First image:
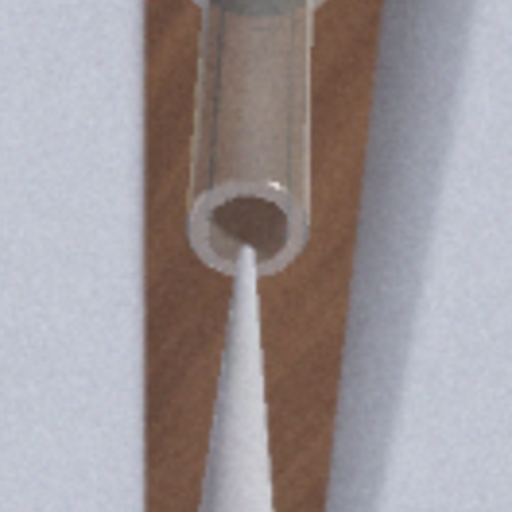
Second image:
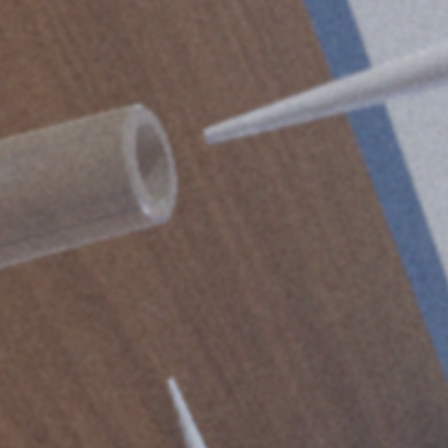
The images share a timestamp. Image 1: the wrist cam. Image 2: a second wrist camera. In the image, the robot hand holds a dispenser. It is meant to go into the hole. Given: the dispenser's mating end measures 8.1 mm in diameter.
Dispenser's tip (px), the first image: [246, 252]
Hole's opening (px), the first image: [247, 231]
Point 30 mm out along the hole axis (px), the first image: [239, 427]
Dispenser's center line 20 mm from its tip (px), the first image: [241, 376]
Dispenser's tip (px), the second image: [207, 136]
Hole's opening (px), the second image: [153, 162]
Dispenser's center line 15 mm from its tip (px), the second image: [341, 96]
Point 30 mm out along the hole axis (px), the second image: [421, 90]
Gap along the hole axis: 6.9 mm
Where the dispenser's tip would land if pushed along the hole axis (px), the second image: [142, 153]
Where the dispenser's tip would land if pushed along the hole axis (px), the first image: [248, 210]

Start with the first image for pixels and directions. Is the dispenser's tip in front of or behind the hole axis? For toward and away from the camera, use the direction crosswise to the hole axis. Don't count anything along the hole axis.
In front

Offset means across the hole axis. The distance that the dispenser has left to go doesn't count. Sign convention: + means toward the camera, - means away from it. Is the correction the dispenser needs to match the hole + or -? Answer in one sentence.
The correction is -.

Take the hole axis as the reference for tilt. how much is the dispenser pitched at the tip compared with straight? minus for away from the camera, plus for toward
-4°

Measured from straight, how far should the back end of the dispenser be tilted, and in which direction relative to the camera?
4°, away from the camera

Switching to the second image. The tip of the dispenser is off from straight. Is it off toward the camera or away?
away

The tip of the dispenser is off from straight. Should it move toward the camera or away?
toward

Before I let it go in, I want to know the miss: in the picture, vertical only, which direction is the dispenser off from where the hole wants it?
Up

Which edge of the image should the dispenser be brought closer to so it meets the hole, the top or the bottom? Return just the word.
bottom

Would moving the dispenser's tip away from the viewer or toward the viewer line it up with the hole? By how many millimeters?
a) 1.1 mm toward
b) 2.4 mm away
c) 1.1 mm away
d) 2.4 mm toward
b

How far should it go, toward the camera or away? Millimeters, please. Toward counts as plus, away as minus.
-2.4 mm
